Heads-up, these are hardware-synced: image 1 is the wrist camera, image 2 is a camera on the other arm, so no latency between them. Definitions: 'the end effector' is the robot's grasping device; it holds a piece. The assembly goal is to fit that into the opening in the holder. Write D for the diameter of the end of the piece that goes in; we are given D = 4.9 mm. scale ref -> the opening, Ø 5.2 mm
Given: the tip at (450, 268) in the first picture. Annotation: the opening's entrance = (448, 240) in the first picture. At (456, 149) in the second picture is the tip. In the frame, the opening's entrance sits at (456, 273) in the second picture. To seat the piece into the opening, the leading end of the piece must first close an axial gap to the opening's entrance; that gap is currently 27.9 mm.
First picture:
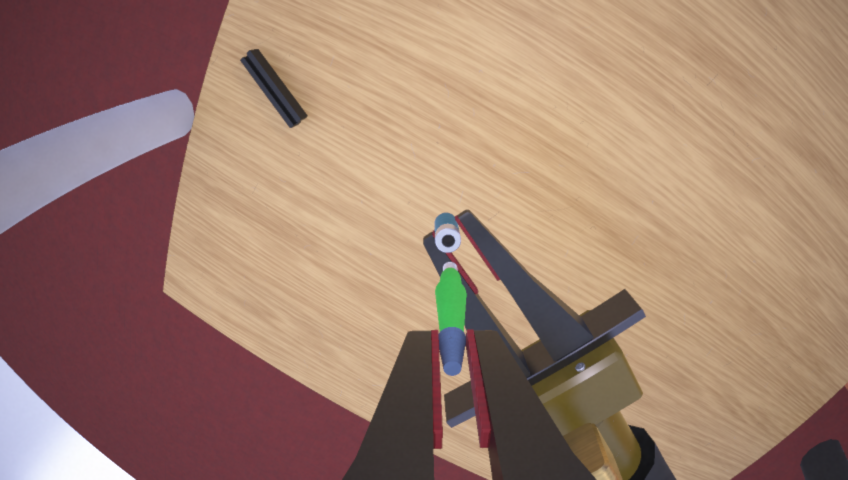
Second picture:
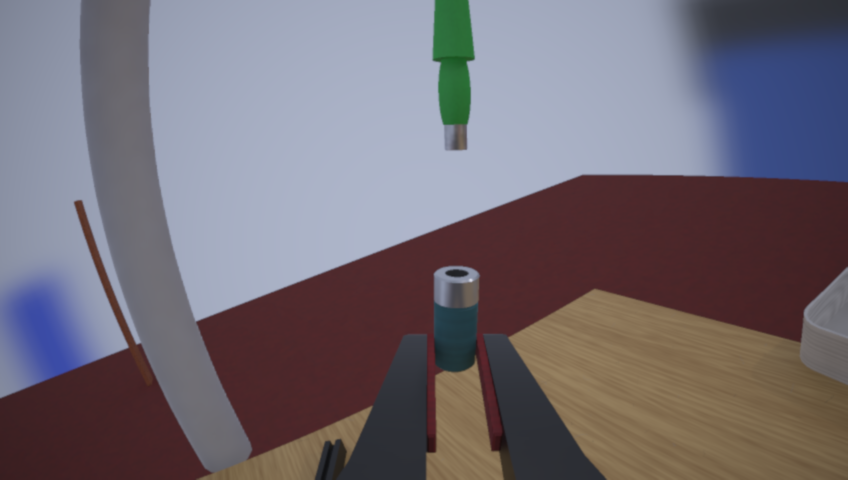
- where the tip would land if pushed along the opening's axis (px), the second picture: (454, 272)
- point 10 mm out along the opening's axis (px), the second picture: (457, 230)
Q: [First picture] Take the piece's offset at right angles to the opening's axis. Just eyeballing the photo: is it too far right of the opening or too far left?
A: It's too far left.
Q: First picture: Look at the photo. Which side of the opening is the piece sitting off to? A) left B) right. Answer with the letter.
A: A
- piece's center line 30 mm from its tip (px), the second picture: (452, 13)
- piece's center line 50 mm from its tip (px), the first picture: (451, 348)
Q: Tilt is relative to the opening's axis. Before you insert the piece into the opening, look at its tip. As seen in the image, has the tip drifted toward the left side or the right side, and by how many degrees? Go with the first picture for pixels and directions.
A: The right side, 2.2 degrees
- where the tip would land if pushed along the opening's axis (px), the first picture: (446, 241)
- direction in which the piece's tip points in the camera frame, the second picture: [0.03, 0.97, 0.26]
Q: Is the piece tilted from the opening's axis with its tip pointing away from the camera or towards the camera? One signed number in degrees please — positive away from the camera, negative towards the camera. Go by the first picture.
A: 0.4
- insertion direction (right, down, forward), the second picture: [0.00, 0.96, 0.28]
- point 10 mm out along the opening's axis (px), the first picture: (449, 249)
